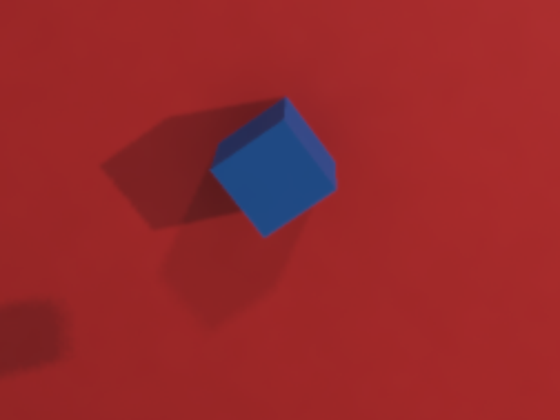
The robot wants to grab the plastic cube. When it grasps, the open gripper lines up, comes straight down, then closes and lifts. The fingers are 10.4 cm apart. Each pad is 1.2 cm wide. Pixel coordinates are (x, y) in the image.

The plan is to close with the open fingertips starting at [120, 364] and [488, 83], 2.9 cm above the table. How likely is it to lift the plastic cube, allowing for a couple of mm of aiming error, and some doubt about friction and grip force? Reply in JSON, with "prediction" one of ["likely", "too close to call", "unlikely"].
{"prediction": "unlikely"}
